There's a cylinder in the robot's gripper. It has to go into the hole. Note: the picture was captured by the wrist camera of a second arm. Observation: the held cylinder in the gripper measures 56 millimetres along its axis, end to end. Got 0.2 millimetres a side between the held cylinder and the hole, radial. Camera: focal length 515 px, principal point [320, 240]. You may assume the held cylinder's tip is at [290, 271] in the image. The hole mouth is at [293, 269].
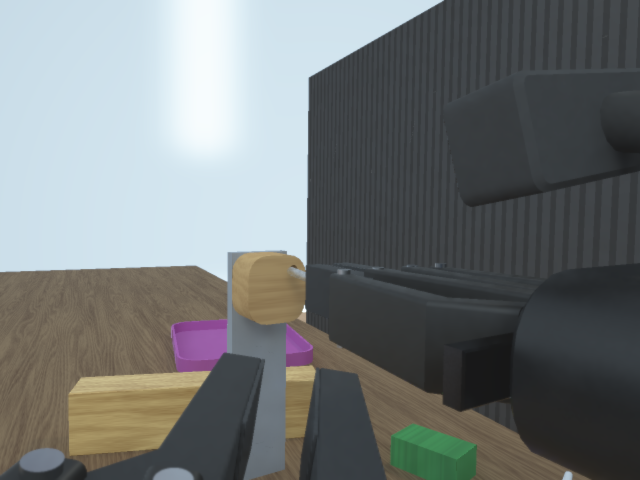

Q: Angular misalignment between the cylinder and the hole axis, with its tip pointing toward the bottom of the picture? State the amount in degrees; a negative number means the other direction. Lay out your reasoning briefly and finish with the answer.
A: Tip at [290, 271]
10 mm back along its center line: [297, 273]
If it were straight, that would be at [299, 273]
The difference has a component of 1.2 px toward the bottom of the picture
At about 1.95 px/mm, that's 1.2 / 1.95 = 0.6 mm
Its back end leans asin(0.6 / 10) = 3° that way, so its tip points toward the top of the picture
So: -3

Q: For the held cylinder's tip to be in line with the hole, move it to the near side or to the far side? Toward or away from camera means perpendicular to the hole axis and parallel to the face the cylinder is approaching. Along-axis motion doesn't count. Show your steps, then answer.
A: Tip at [290, 271], hole at [293, 269]
Gap along the axis ≈ 7.0 mm
Pushed straight in, it lands at [284, 269]
Its miss has a component of 8.9 px to the near side
Scale that way ≈ 1.6 px/mm
Offset = 8.9 / 1.6 = 5.6 mm
So: far side

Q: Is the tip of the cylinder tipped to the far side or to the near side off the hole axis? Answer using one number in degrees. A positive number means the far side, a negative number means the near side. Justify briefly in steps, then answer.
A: If it were straight, the cylinder would be seen about 29° from end-on
It's seen about 23° from end-on
Its back end leans 29 - 23 = 6° to the near side, so its tip points to the far side
So: 6

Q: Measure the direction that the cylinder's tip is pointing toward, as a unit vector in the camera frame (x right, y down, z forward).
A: [-0.42, -0.09, 0.90]

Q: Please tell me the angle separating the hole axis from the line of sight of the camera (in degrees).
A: 30°
